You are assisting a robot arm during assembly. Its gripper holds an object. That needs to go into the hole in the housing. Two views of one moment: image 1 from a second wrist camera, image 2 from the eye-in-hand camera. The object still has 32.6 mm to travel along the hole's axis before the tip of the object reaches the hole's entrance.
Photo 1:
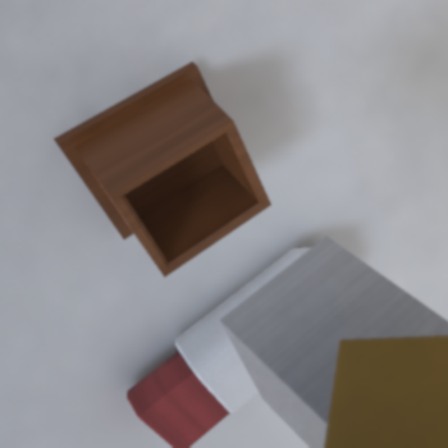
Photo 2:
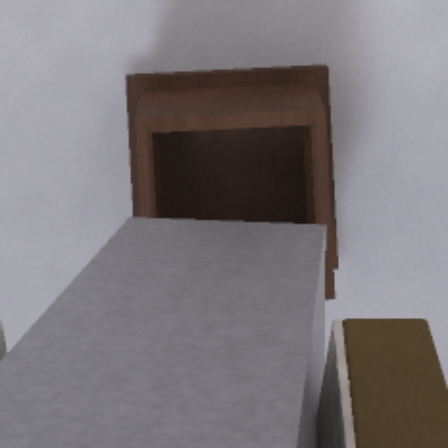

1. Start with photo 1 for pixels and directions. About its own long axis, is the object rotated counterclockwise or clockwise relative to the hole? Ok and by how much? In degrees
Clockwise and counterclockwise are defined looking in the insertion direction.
3° clockwise
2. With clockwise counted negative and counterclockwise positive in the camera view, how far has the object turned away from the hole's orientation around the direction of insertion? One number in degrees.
-3°
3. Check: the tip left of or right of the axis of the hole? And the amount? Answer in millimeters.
0 mm
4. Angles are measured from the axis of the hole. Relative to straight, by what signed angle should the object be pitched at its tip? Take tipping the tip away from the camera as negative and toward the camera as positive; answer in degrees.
+6°
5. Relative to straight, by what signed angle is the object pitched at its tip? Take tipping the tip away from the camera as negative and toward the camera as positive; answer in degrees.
-6°
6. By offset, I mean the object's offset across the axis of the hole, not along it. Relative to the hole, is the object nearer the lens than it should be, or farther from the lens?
Nearer
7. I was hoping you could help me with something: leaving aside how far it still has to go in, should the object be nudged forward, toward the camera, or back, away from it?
back
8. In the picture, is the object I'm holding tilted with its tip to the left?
Yes
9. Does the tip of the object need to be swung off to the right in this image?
Yes.
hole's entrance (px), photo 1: (198, 200)
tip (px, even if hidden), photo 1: (290, 314)
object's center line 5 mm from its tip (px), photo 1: (310, 331)
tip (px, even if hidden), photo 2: (227, 318)
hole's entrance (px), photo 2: (235, 209)
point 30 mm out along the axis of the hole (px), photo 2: (243, 300)
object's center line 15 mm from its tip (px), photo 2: (208, 368)
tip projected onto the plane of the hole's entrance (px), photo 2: (221, 215)
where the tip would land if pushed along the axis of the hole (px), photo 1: (191, 196)
